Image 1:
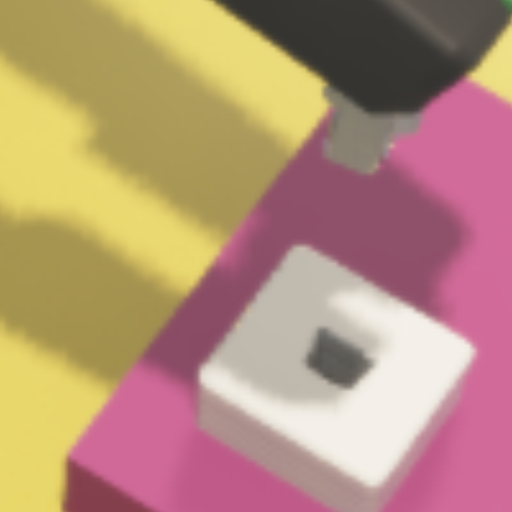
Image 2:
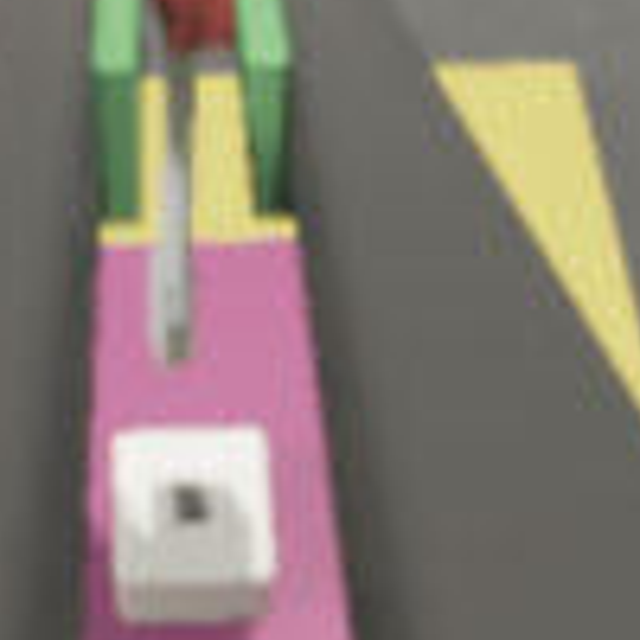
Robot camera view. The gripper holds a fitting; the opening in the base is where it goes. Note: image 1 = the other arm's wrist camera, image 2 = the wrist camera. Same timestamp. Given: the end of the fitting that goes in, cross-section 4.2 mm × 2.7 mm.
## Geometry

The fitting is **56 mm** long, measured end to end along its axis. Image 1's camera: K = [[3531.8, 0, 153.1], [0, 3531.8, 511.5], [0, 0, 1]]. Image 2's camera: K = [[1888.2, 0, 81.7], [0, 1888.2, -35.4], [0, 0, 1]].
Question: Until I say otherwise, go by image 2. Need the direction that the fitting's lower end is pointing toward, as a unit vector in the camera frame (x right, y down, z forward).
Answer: [0.01, 0.81, 0.59]
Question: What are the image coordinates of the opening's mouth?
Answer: (191, 501)
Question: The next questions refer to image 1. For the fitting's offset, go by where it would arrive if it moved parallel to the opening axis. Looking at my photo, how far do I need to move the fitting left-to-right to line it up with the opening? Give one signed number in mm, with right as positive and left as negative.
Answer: +1.6 mm
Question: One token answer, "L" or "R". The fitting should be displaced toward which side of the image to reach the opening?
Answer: R
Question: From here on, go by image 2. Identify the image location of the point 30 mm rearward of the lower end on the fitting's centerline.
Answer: (181, 42)
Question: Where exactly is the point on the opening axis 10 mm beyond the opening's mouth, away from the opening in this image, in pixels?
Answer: (187, 435)
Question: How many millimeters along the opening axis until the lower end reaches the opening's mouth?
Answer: 24.8 mm
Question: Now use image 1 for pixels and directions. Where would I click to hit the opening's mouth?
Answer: (337, 361)
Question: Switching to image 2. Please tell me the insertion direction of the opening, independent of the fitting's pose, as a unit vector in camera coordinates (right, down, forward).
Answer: [0.07, 0.74, 0.67]
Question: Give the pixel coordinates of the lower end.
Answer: (172, 348)
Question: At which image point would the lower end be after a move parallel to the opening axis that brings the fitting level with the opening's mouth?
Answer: (183, 522)
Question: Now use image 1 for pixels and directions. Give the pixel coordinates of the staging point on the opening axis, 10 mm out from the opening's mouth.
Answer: (352, 290)
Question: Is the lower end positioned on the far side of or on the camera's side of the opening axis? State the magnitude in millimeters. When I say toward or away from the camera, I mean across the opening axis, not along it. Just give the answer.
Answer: Far side, 1.5 mm
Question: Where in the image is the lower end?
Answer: (354, 149)
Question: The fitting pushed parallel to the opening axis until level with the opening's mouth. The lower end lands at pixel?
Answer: (318, 337)
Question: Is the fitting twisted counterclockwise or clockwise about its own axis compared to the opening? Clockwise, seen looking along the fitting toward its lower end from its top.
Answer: Counterclockwise
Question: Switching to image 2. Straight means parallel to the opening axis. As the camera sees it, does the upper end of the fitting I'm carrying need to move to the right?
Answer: No
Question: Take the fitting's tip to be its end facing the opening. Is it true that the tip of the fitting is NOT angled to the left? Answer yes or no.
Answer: no
